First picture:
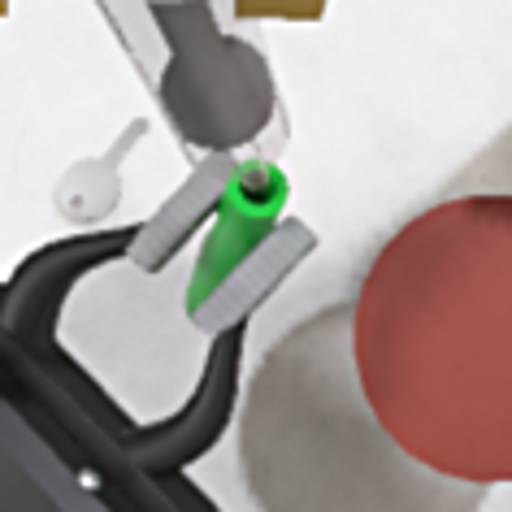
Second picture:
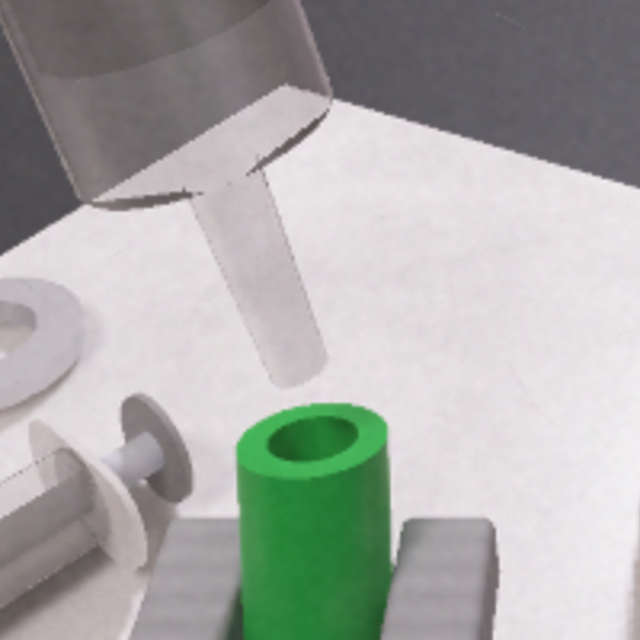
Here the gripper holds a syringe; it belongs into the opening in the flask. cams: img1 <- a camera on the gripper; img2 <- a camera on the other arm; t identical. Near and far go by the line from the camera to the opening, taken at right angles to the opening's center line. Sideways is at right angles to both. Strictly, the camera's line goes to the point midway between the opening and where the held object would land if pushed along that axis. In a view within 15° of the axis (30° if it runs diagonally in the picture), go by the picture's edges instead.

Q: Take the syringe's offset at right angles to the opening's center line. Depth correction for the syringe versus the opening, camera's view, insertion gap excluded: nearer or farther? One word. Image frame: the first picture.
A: farther
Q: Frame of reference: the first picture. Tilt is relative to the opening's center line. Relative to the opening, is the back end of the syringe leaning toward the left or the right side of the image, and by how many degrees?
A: Toward the left side, 17 degrees
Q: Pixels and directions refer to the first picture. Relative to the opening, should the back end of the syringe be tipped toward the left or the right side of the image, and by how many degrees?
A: Toward the right side, 17 degrees
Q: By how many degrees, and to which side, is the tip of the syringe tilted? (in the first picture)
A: 17° to the right
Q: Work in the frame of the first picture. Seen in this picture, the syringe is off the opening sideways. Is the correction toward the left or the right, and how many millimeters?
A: Toward the right, 1.1 mm
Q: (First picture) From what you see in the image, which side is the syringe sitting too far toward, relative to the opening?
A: The left
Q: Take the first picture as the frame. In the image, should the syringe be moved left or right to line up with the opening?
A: Right
